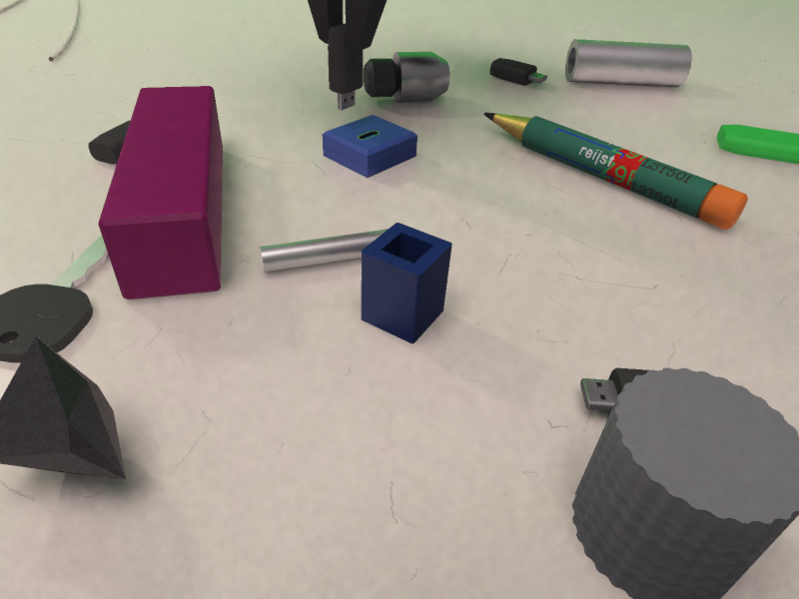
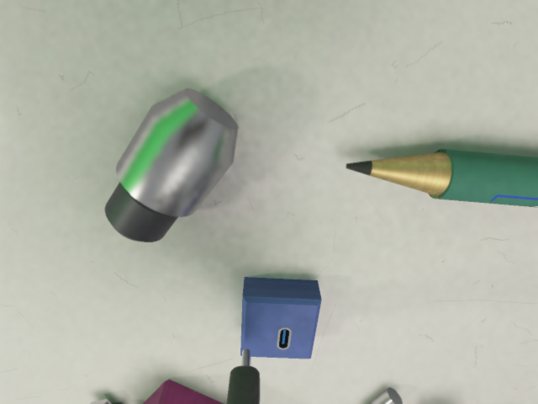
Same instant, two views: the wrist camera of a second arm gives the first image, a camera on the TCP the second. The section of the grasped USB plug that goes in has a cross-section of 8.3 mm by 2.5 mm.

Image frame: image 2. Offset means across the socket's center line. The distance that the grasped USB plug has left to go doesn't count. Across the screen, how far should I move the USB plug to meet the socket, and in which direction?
11.4 mm to the right
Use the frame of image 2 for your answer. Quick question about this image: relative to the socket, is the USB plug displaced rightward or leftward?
It's displaced leftward.
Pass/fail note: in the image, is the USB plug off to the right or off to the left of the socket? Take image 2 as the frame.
Off to the left
